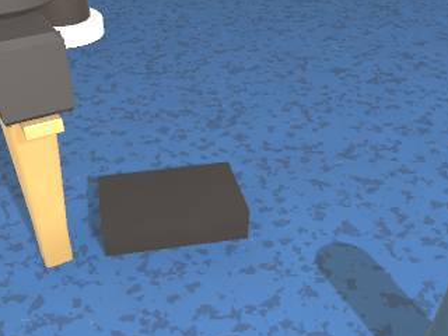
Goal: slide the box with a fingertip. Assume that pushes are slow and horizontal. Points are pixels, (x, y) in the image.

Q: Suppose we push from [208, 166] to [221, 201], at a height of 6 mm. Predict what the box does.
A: It slides, and turns clockwise by about 30° (seen from above).
